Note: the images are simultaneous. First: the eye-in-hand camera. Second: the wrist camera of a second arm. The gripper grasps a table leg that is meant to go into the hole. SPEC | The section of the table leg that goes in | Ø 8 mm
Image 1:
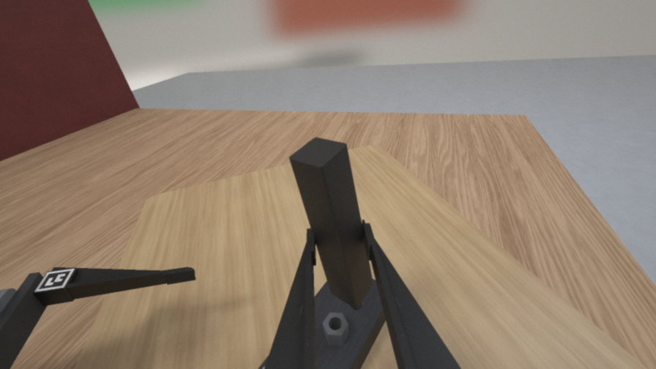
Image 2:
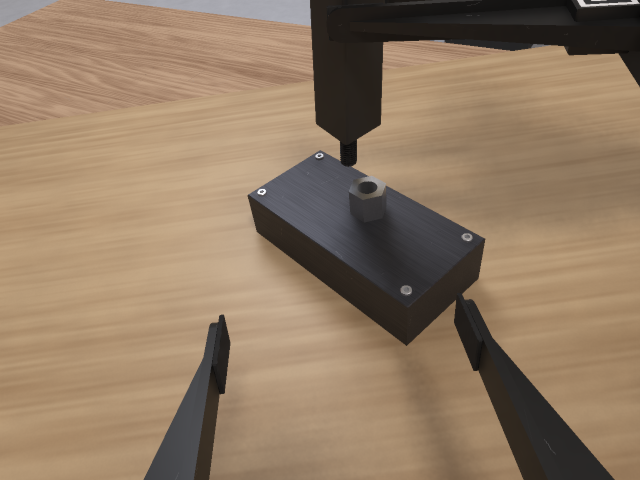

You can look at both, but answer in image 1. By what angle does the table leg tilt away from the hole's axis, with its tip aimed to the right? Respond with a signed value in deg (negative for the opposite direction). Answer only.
6

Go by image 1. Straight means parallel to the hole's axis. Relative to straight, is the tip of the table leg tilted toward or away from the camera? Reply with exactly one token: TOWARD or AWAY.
AWAY

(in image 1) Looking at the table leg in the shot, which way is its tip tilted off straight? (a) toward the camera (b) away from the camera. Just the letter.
b

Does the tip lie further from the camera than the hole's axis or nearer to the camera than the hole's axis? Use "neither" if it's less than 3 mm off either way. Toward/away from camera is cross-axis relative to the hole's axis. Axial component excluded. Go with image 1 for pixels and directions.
further
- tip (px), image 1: (356, 305)
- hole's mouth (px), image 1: (335, 323)
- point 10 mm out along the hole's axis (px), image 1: (334, 315)
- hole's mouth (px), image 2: (367, 187)
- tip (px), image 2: (348, 161)
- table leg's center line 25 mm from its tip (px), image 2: (348, 118)
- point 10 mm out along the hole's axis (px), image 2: (366, 169)
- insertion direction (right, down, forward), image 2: [0.11, 0.72, 0.68]
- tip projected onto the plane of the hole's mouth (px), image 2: (348, 166)
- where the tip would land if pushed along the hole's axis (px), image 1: (356, 307)

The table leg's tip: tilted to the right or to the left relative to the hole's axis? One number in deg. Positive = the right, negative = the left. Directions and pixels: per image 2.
-3

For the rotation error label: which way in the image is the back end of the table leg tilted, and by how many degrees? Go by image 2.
Right, 3°
